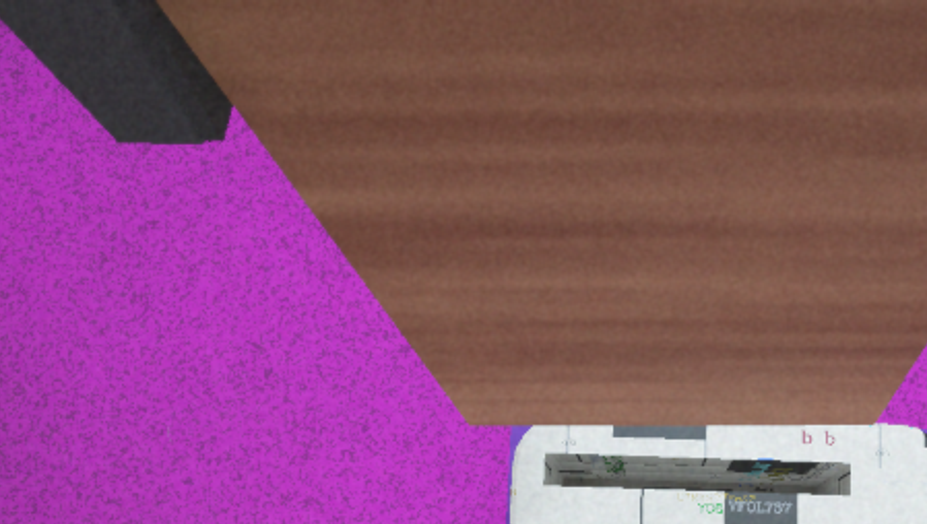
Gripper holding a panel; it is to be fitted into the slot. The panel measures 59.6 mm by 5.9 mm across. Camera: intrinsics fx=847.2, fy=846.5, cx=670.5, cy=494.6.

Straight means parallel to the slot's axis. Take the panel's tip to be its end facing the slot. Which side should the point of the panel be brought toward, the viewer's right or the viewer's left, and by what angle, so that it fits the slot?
The viewer's left, 2°
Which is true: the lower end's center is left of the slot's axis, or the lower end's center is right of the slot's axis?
Left
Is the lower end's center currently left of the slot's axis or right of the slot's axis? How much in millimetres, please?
Left, 6.3 mm
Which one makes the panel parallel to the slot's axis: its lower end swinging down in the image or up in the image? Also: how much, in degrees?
Up, 8 degrees
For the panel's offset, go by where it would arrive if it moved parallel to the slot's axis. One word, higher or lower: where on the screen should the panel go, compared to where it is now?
lower
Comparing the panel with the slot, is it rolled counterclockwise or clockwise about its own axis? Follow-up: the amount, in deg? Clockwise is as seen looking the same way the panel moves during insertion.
Counterclockwise, 1 degree
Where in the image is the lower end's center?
[671, 407]
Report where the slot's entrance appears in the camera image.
[698, 474]
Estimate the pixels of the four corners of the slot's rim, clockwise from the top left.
[544, 452], [850, 462], [850, 495], [543, 485]
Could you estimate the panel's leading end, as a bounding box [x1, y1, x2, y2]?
[469, 388, 873, 426]
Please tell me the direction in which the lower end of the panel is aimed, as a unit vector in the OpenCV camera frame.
[0.01, 0.25, 0.97]
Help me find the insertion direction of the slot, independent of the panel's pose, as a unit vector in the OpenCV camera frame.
[-0.02, 0.12, 0.99]
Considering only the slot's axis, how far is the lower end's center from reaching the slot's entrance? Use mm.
Can't tell exactly when looking along the axis: probably 30 to 48 mm. A look from the side would help.
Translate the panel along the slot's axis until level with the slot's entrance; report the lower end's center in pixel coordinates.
[666, 453]
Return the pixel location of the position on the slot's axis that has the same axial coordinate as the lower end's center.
[713, 434]
